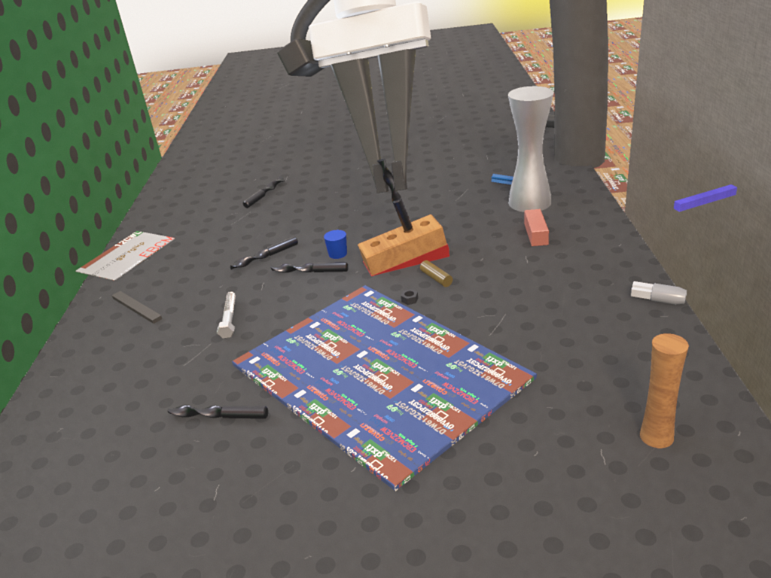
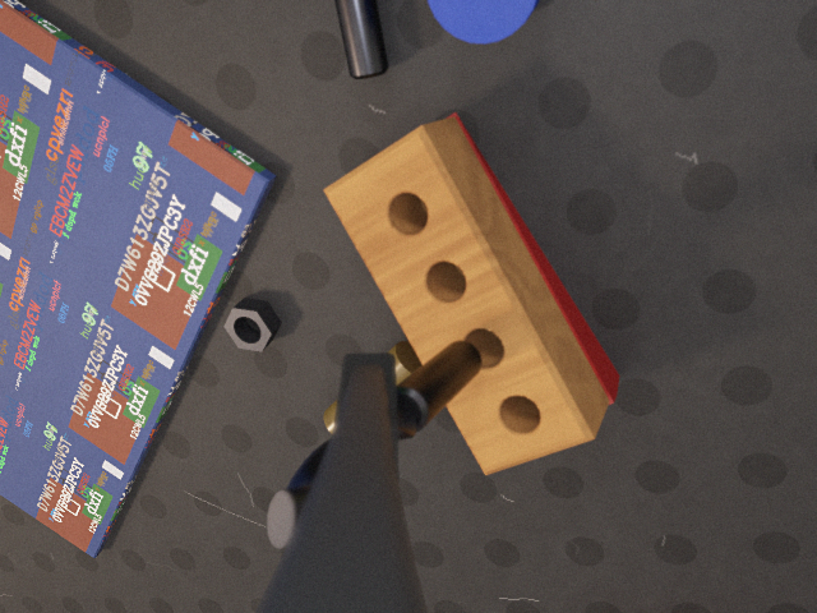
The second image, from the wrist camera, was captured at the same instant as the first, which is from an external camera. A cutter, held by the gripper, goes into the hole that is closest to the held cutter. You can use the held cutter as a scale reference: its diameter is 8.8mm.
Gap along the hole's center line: 3 mm
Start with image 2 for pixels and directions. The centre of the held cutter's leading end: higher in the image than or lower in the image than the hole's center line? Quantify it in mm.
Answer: Lower, 2 mm
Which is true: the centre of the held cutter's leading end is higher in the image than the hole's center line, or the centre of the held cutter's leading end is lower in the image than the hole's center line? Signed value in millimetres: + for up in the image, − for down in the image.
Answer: -2
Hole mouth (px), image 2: [483, 349]
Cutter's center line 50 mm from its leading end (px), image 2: [357, 452]
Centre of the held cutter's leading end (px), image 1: [408, 229]
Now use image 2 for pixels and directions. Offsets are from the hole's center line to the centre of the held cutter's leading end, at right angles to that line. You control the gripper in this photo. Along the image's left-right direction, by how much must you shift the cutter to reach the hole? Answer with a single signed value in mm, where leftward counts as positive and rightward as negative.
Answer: -3 mm
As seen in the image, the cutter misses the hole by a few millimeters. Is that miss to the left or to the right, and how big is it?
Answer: To the left, 3 mm
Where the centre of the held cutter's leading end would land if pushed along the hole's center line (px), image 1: [409, 231]
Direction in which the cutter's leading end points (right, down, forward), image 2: [0.40, -0.23, 0.89]
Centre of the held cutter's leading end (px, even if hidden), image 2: [463, 359]
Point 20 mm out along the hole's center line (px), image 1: [402, 211]
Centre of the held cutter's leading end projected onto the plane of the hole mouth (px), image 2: [468, 354]
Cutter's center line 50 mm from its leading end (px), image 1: [389, 181]
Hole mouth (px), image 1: [408, 230]
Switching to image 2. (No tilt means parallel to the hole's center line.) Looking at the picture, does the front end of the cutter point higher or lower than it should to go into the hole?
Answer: lower
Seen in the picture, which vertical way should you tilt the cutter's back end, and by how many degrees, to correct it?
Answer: Down, 5°
